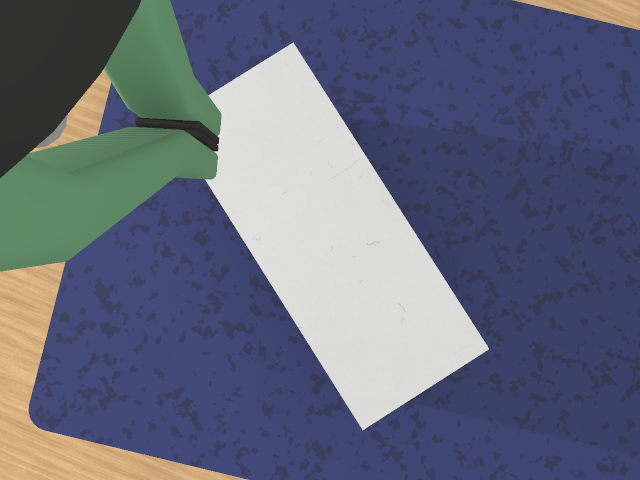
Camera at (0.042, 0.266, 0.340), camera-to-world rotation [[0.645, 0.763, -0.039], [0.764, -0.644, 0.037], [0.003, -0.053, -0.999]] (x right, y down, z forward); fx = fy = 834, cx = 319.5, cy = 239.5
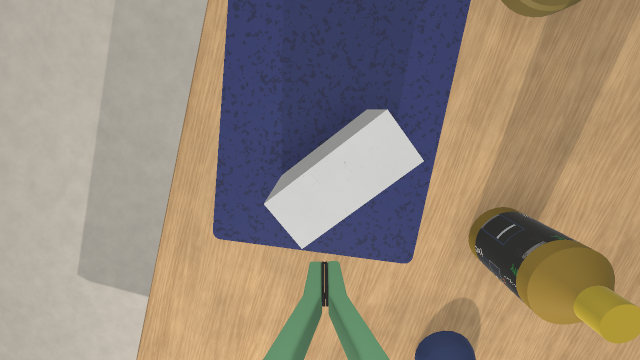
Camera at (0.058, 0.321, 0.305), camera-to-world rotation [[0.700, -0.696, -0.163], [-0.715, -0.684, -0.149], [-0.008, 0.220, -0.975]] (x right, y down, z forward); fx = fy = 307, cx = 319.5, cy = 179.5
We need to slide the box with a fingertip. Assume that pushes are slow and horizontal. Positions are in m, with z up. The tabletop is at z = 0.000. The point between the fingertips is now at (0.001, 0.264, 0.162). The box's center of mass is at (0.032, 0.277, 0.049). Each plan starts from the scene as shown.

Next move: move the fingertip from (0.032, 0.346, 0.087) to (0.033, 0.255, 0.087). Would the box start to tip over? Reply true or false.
true

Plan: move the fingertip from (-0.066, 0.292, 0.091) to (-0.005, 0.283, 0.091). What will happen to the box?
It slides along with almost no turn.

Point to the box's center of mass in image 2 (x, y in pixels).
(338, 169)

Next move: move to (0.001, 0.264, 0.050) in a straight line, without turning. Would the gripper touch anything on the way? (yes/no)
yes

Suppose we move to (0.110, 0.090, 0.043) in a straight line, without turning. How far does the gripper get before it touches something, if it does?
About 0.173 m

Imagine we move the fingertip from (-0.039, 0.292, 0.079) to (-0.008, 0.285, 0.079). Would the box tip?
No.

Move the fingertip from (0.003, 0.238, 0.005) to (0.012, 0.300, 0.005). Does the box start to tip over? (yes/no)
no

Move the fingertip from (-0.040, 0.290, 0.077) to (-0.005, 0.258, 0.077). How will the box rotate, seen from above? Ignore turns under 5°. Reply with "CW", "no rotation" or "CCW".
CCW

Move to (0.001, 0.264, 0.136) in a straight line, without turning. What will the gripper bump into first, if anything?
Nothing

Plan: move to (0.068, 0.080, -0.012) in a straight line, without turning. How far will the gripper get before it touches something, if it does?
About 0.196 m

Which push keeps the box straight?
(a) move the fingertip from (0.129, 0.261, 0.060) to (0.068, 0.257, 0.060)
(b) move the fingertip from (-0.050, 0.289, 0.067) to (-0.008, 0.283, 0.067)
(b)
